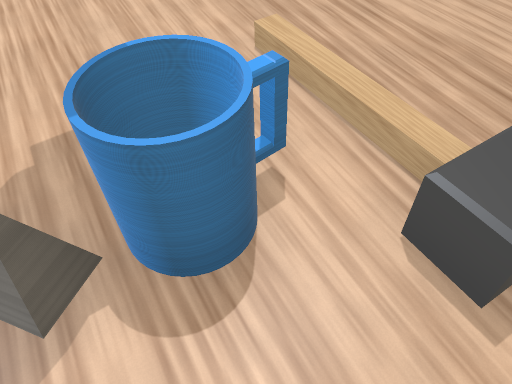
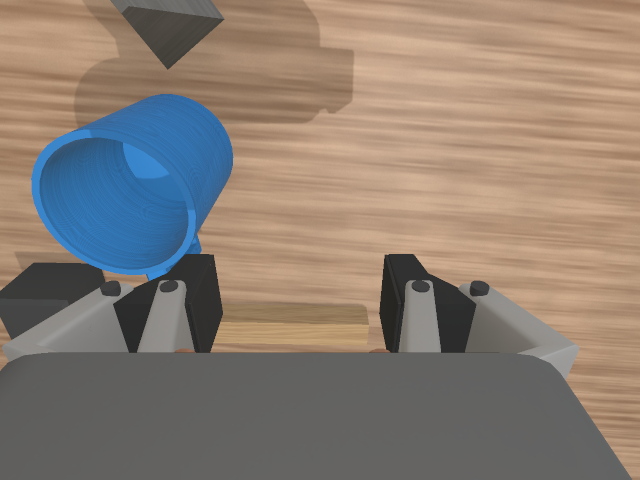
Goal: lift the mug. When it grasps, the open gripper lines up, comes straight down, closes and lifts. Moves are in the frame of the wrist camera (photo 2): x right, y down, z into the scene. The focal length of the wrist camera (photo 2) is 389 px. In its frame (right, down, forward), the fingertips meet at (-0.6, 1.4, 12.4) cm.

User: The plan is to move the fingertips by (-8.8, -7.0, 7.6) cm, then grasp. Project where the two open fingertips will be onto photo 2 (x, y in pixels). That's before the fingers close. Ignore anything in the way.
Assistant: (86, 131) and (186, 131)

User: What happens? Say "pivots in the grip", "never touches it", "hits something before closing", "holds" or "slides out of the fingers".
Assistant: hits something before closing

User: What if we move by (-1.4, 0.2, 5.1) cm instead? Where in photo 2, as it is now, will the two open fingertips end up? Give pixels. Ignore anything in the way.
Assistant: (216, 277) and (332, 277)

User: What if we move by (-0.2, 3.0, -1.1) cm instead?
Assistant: (203, 394) and (382, 394)

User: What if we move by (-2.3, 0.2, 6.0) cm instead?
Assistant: (203, 274) and (313, 274)
